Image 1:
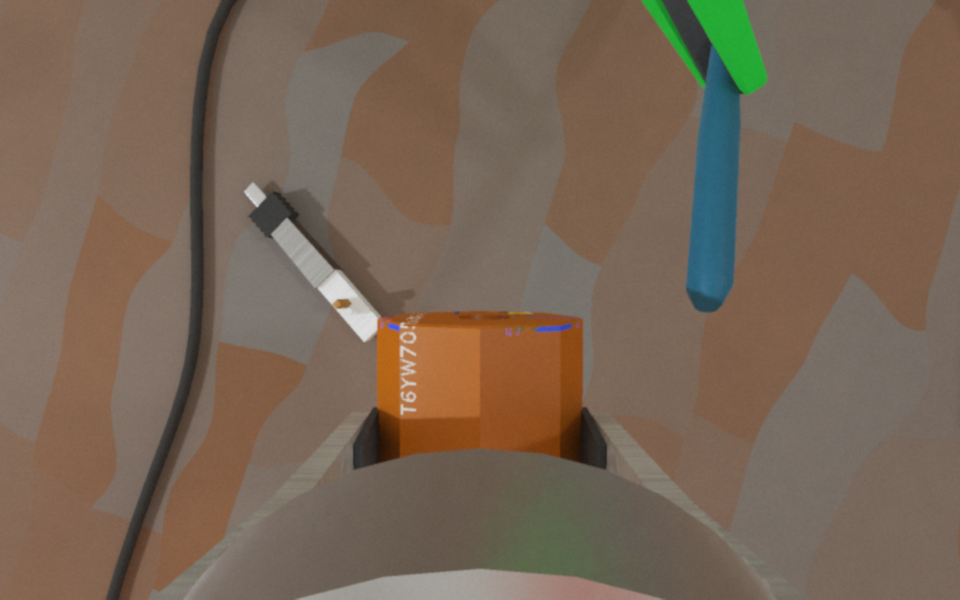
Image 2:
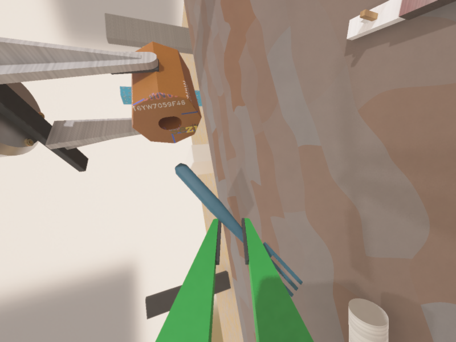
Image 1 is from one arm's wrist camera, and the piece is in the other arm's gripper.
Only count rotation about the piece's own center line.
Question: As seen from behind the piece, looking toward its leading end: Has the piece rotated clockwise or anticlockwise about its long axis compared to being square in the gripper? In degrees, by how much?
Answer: Clockwise, 10°
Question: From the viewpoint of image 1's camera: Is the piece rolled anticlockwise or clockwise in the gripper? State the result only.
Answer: Anticlockwise
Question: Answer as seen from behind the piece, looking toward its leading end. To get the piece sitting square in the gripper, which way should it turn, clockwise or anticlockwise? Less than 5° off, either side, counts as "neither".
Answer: Anticlockwise
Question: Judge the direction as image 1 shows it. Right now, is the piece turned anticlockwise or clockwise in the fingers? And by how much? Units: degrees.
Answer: Anticlockwise, 10°
